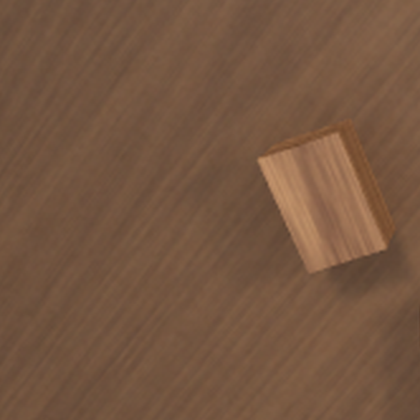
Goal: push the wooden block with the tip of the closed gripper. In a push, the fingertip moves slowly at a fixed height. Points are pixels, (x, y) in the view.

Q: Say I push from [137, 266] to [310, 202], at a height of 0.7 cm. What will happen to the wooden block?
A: It slides along with almost no turn.
